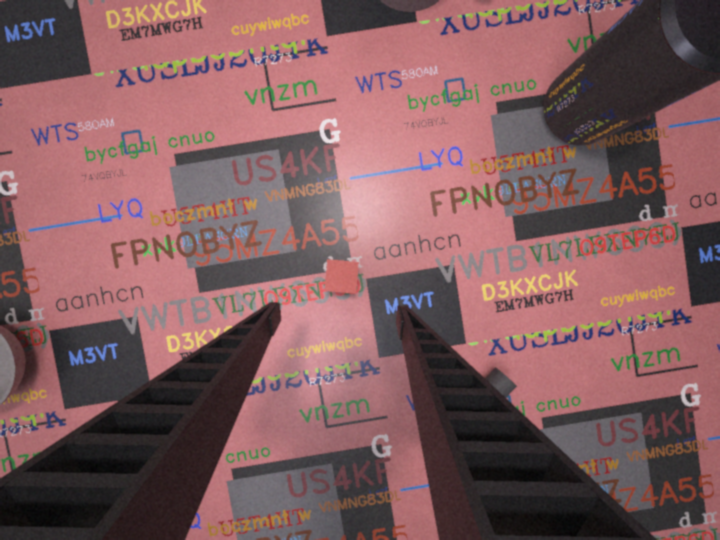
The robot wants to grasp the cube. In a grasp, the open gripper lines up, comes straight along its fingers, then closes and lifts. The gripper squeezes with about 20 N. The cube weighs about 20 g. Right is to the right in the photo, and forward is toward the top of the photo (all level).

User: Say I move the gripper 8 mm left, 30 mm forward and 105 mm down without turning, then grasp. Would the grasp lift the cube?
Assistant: Yes.

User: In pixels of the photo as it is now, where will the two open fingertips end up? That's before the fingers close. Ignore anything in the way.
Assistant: [302, 258] and [371, 260]
